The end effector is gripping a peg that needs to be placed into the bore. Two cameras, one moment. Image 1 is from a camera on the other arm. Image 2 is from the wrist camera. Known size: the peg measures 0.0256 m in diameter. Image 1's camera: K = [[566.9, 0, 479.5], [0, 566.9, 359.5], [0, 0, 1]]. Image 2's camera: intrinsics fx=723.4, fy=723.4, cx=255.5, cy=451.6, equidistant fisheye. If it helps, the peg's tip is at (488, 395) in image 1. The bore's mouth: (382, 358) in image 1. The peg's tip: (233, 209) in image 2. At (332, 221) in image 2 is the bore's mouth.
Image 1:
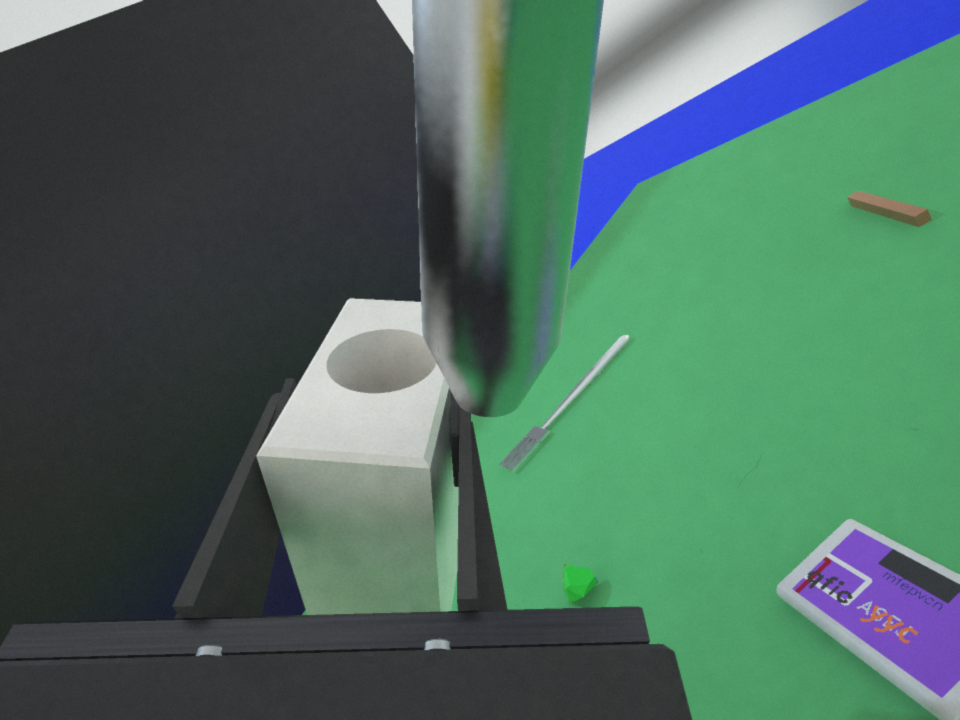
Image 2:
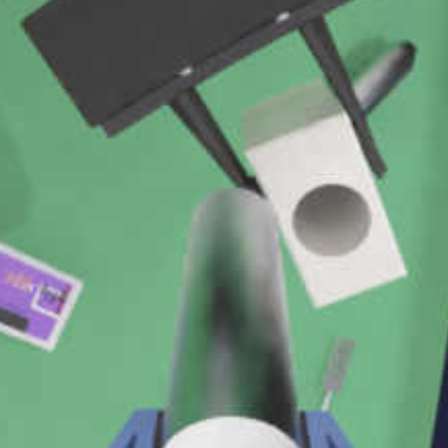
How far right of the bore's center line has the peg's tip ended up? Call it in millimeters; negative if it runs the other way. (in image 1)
22
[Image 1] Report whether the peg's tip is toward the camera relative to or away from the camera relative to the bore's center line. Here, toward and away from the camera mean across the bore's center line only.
toward
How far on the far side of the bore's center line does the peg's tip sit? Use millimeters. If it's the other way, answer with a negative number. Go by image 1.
-23
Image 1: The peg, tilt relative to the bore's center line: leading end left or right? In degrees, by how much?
2° left
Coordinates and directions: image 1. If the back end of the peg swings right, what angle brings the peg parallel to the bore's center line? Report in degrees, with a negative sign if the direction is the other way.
-2
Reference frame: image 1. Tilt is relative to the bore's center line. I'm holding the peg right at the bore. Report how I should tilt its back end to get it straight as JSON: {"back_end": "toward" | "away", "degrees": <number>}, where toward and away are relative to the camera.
{"back_end": "toward", "degrees": 2}
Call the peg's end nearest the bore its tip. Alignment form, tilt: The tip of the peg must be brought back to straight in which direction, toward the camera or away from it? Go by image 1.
The tip must be brought back 2° away from the camera.
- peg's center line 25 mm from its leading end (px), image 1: (494, 281)
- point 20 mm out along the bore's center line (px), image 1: (373, 282)
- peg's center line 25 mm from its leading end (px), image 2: (233, 241)
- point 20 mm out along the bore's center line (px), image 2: (340, 243)
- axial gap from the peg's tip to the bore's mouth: 6 mm
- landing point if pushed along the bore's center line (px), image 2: (233, 203)
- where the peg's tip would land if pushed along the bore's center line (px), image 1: (488, 417)
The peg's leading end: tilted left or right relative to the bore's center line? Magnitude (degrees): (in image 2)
1° right
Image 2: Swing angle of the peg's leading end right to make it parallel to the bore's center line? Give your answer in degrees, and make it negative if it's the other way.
-1
